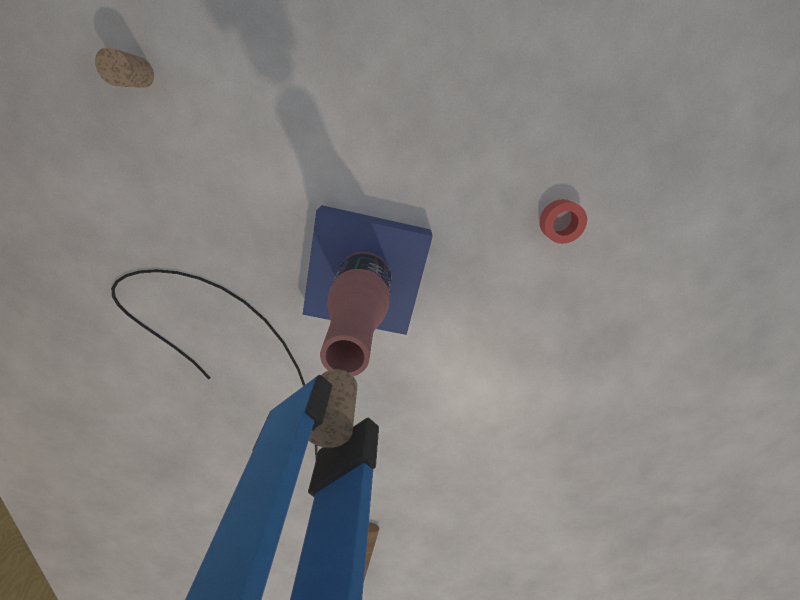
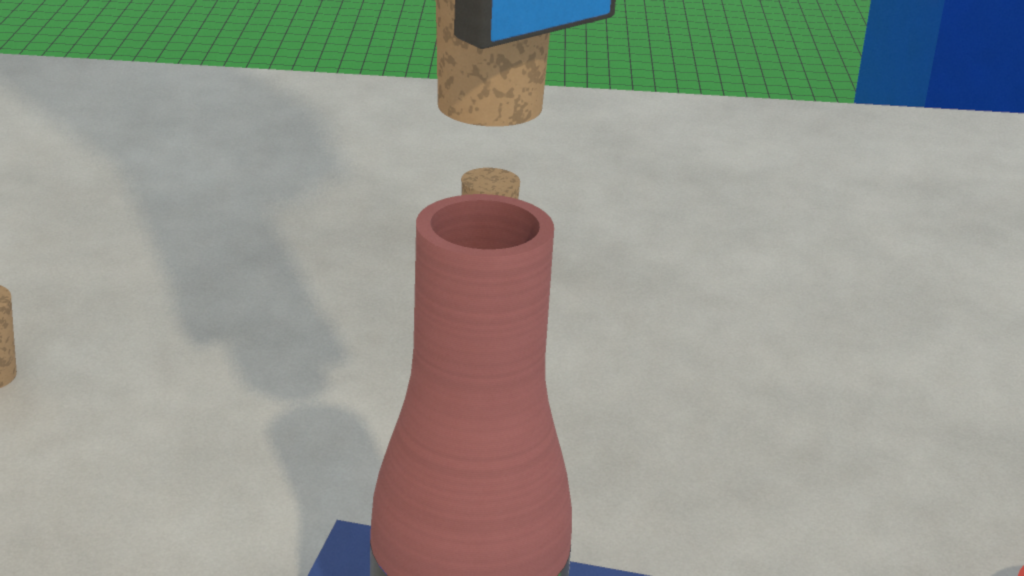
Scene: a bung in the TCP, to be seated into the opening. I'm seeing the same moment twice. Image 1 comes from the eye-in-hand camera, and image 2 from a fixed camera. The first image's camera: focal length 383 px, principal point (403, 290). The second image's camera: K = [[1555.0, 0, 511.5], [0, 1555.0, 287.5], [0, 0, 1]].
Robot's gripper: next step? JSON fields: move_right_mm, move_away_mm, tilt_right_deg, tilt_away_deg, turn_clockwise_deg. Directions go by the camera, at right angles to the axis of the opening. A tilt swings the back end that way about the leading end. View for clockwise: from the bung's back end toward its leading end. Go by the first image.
{"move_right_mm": 0.1, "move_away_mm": -0.1, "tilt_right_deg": 0, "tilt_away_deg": 0, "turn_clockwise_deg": 0}
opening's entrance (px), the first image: (344, 356)
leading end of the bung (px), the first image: (337, 385)
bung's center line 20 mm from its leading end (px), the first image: (328, 422)
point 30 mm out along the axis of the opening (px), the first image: (333, 402)
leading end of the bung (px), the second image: (489, 105)
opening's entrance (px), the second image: (485, 224)
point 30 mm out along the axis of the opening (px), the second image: (493, 44)
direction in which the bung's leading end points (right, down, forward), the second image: [-0.05, 0.87, 0.48]
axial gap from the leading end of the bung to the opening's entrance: 20.2 mm
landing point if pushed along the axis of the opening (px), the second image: (484, 224)
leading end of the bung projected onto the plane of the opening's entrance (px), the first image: (344, 357)

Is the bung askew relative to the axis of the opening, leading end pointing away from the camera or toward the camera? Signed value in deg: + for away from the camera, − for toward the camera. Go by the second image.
0
